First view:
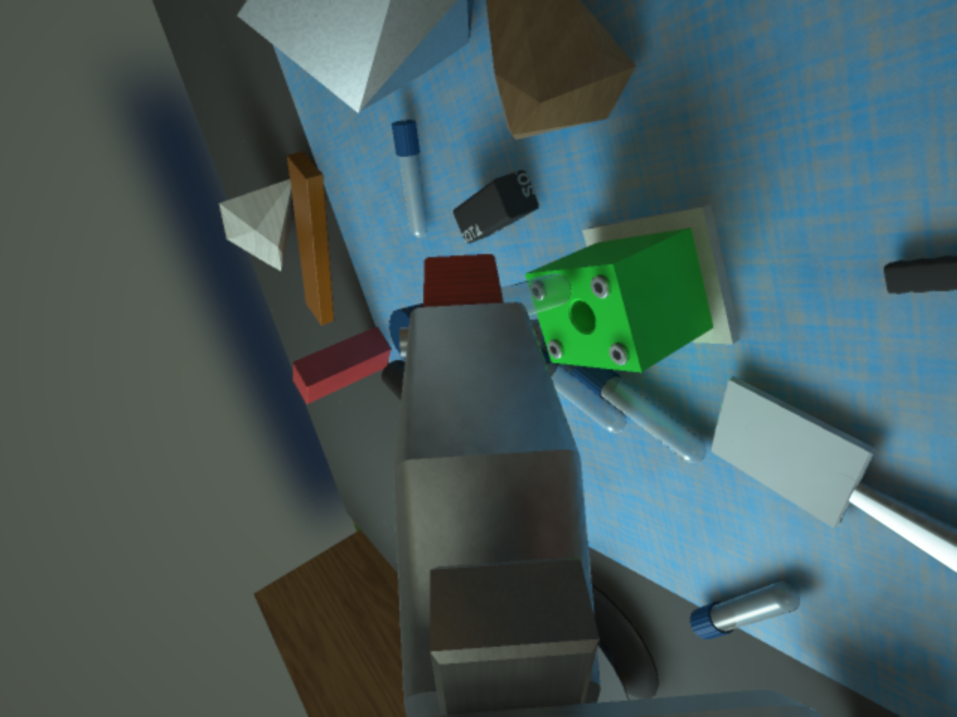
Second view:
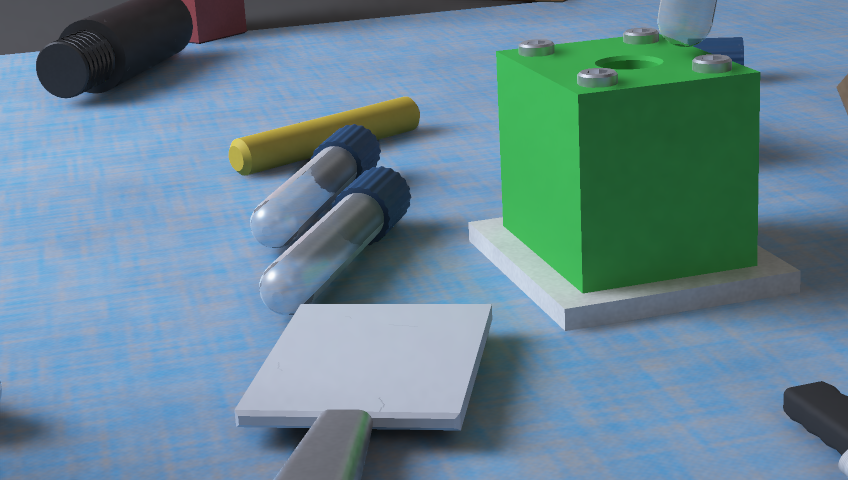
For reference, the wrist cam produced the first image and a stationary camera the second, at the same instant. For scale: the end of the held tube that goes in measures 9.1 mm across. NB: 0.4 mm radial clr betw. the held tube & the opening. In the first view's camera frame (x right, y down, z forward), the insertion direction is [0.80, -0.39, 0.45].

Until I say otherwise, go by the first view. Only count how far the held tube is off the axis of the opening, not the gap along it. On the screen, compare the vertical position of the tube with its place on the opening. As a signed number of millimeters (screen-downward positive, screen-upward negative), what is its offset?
-9.8 mm
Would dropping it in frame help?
Yes
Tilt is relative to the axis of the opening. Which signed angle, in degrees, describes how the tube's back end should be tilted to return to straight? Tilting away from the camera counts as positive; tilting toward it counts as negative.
+9.4°
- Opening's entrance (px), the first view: (581, 317)
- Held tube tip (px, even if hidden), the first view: (565, 286)
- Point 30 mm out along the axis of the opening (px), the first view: (501, 358)
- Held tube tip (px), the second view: (680, 45)
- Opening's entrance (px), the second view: (628, 62)
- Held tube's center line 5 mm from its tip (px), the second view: (685, 16)
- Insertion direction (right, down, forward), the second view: [0.06, 0.95, 0.32]
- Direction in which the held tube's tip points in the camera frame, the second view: [-0.12, 0.91, 0.39]
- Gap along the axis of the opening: 1.5 mm
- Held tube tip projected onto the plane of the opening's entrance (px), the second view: (680, 54)
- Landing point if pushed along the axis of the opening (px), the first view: (569, 285)
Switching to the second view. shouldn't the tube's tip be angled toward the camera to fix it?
yes
